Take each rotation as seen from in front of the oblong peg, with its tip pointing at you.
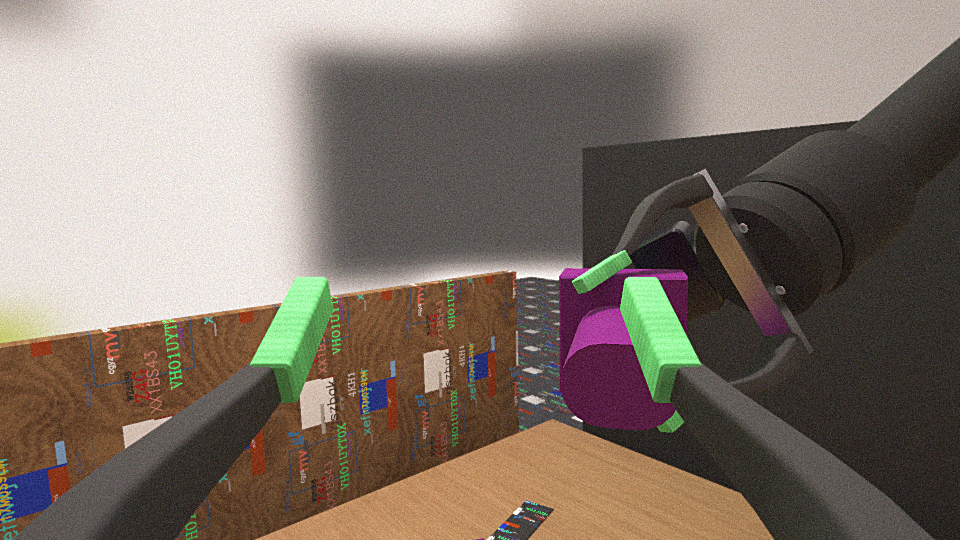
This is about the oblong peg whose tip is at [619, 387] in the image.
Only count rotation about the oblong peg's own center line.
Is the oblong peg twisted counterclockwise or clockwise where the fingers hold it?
Clockwise

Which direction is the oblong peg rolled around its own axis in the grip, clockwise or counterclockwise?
Clockwise

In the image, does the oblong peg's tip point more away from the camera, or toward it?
Toward
